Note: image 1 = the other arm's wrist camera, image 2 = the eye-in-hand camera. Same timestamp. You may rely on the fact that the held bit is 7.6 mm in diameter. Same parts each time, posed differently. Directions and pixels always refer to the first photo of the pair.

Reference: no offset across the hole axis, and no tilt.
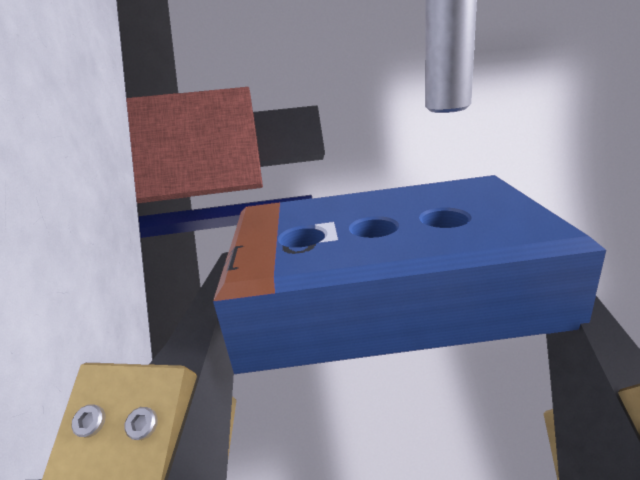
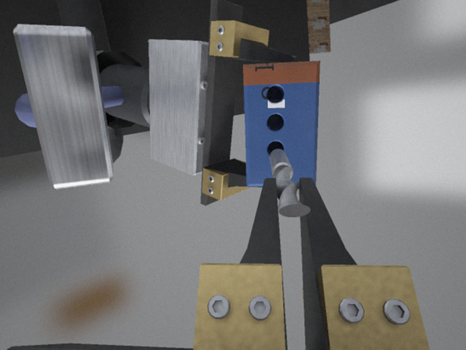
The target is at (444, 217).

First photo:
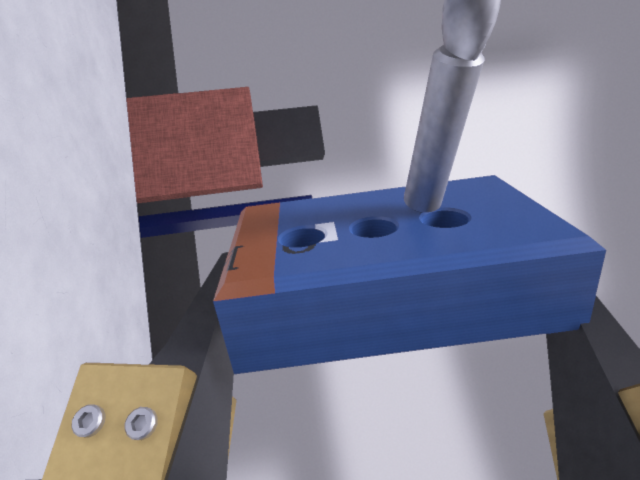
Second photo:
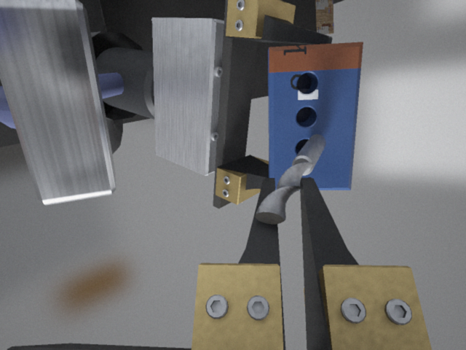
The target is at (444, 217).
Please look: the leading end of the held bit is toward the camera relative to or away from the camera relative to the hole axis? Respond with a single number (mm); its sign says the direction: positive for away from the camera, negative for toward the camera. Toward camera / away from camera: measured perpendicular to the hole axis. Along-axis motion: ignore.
3.6
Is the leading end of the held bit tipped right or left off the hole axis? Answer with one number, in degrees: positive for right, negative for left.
-11
